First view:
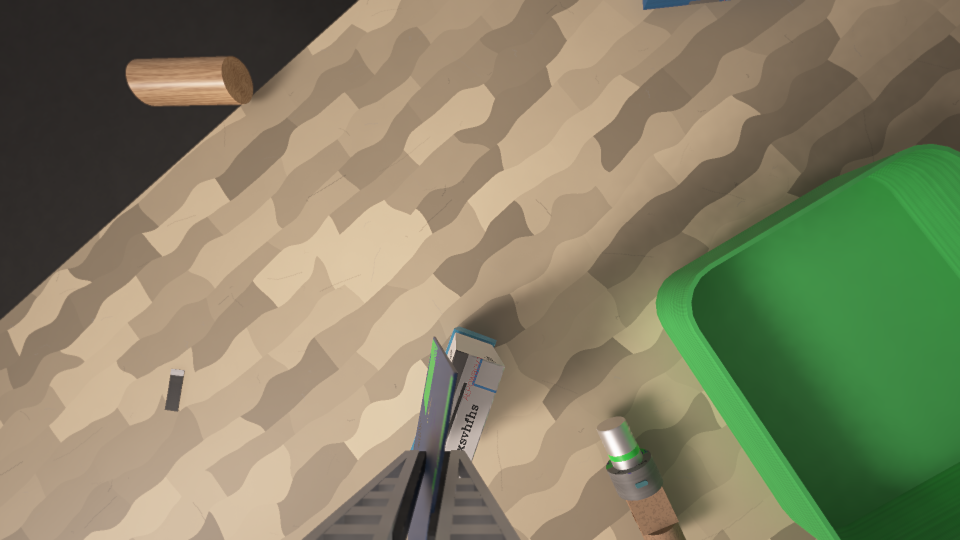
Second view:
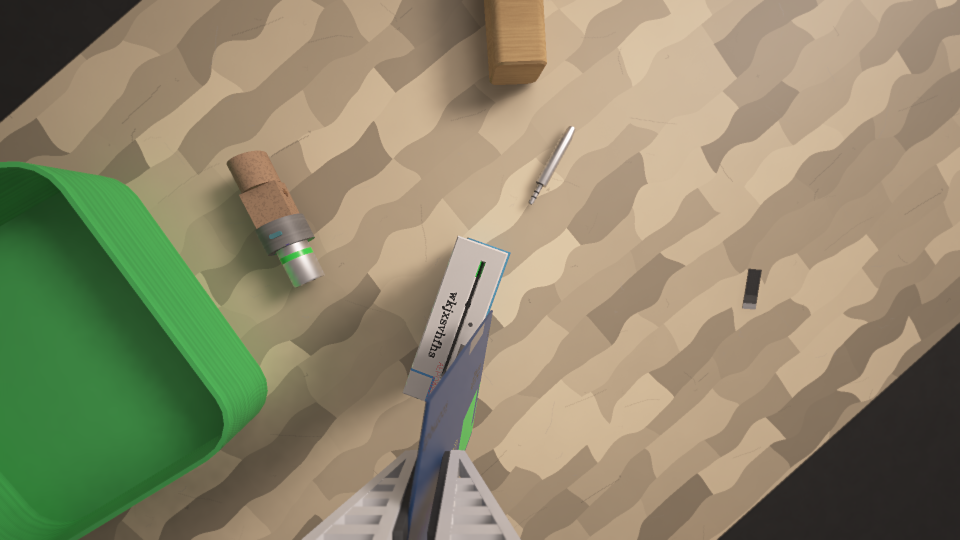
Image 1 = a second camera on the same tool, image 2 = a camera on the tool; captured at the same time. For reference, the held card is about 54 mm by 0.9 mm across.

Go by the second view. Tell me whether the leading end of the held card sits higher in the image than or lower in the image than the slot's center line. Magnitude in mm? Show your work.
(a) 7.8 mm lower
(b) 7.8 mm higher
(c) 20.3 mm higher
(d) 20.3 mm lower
Tip at [481, 372], slot at [461, 321]
Gap along the axis ≈ 6.7 mm
Pushed straight in, it lands at [482, 367]
Its miss has a component of 46.2 px down in the image
Scale that way ≈ 2.28 px/mm
Offset = 46.2 / 2.28 = 20.3 mm
Answer: d
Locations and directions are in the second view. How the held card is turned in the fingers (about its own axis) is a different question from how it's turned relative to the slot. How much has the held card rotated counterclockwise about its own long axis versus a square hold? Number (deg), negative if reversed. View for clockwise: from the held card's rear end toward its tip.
-10
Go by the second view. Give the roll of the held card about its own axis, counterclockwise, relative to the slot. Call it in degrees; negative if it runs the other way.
10
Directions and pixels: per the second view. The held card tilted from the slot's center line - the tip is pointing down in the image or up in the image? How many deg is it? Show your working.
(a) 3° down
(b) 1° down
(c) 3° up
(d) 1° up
Tip at [481, 372]
50 mm back along its center line: [452, 435]
If it were straight, that would be at [469, 427]
The difference has a component of 9.2 px down in the image
At about 3.45 px/mm, that's 9.2 / 3.45 = 2.7 mm
Its rear end leans asin(2.7 / 50) = 3° that way, so its tip points up in the image
Answer: c
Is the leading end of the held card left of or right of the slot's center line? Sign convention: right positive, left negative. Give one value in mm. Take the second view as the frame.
8.8
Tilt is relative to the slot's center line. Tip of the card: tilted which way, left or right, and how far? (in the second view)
6° to the right
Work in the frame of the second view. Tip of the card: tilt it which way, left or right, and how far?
6° to the left
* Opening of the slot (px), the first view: [444, 443]
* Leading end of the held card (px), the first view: [422, 401]
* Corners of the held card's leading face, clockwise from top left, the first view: [432, 339], [434, 339], [412, 465], [410, 465]
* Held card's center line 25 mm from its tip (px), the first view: [424, 419]
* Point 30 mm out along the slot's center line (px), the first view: [442, 479]
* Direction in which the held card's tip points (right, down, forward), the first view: [-0.17, 0.09, 0.98]
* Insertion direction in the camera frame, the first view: [-0.07, 0.04, 1.00]
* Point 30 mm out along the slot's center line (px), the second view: [452, 336]
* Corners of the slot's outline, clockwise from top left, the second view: [480, 263], [483, 264], [443, 378], [440, 376]
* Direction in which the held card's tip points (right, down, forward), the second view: [0.17, -0.09, 0.98]
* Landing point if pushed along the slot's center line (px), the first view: [424, 396]
